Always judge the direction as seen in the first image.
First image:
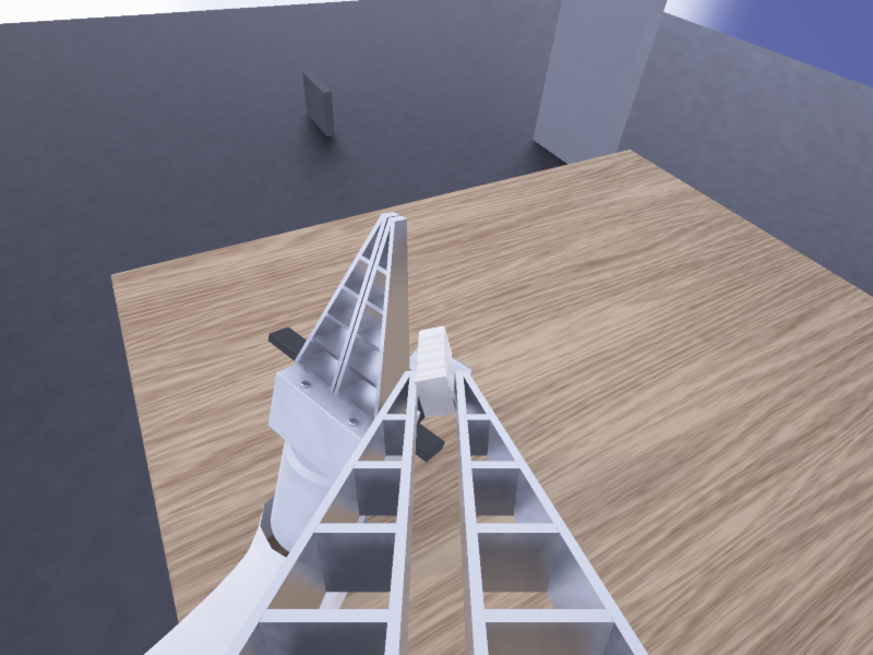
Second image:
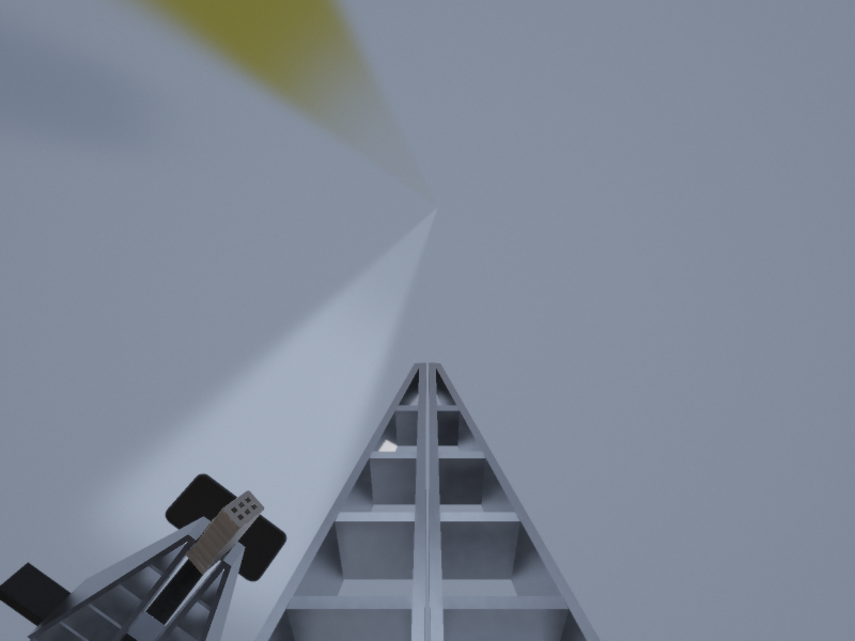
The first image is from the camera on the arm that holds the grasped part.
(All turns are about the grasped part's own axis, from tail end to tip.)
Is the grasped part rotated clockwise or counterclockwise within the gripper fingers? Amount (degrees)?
13.0° counterclockwise
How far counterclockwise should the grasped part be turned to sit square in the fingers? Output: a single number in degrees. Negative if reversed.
-13.0
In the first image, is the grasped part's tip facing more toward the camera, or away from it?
away
